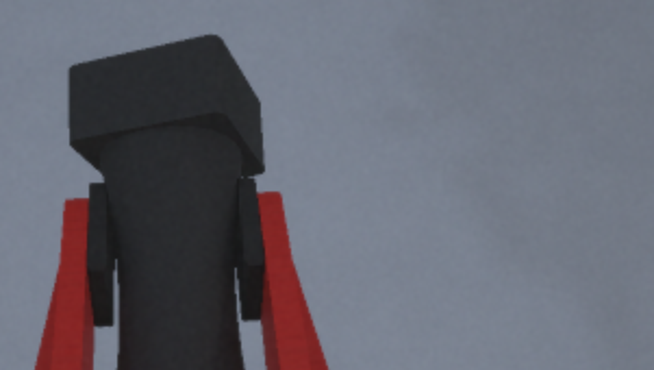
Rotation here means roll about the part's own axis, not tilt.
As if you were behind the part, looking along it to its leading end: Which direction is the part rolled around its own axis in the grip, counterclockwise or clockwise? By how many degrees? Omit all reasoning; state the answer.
counterclockwise, 19.6°

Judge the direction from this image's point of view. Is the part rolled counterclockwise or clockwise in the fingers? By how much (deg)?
counterclockwise, 19.6°
